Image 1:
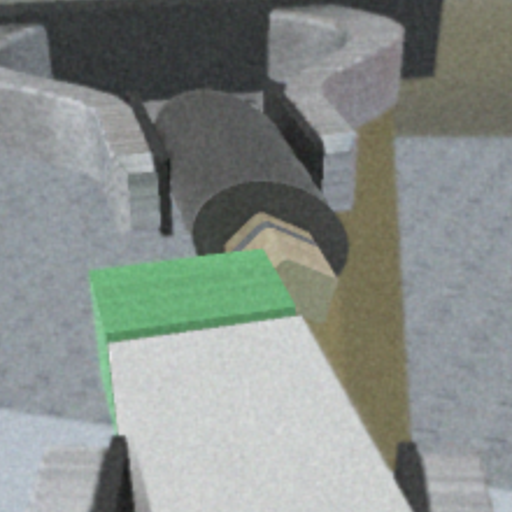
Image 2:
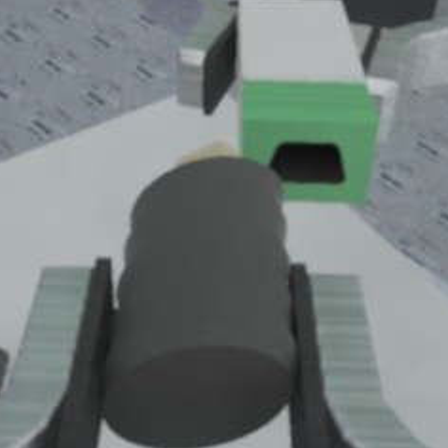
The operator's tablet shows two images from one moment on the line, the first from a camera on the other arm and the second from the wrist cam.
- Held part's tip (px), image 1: [298, 290]
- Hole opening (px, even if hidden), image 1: [180, 314]
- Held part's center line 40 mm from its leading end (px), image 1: [218, 144]
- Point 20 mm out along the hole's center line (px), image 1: [147, 228]
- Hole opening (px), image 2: [306, 163]
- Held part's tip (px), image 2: [208, 165]
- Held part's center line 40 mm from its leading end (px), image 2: [195, 392]
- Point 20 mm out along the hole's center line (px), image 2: [320, 256]
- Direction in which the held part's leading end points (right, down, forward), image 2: [0.04, -0.59, 0.81]
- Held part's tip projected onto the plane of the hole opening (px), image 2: [208, 160]
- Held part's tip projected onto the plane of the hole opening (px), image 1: [302, 296]
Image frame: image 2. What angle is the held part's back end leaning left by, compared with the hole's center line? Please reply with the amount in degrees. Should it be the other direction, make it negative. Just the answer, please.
1
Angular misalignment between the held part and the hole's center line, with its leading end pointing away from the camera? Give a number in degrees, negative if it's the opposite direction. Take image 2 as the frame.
1
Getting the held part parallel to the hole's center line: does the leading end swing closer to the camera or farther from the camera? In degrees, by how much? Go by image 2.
Closer, 1°
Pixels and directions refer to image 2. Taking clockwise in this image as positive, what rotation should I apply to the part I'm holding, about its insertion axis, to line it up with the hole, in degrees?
+30°
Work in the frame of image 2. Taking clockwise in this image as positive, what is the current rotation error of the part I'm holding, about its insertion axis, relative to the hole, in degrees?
-30°
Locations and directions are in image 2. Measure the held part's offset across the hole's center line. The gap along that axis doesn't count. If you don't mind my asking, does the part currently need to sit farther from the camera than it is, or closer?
farther
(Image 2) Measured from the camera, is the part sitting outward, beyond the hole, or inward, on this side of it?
Inward
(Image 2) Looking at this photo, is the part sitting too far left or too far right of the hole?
It's sitting too far left.
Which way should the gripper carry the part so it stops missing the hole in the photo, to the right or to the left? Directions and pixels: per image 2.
It should carry it to the right.
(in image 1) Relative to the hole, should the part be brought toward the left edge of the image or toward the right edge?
It should be brought toward the left edge.
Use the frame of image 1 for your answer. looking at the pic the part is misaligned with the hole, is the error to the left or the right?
to the right
